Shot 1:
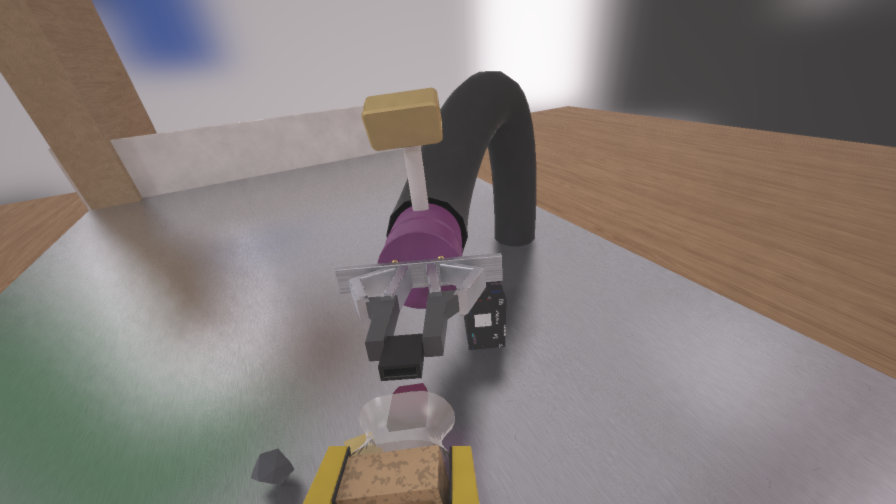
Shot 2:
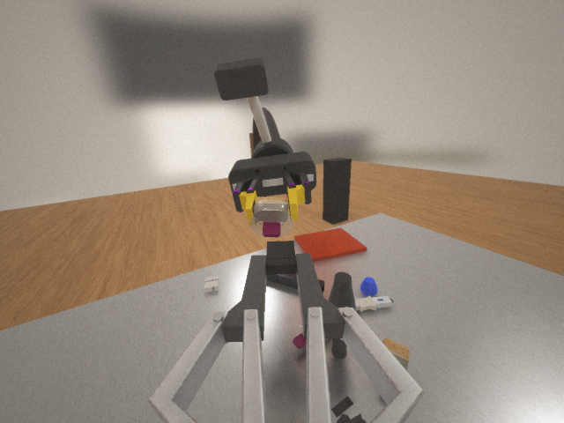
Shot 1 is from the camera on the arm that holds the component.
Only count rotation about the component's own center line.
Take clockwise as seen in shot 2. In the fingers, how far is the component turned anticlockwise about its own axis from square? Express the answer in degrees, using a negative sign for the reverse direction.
-10.5
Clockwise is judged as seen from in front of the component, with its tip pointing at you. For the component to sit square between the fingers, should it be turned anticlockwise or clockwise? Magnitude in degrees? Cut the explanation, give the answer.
anticlockwise, 10.5°
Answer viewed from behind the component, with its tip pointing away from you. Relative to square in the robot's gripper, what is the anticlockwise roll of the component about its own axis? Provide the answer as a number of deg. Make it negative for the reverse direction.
10.5
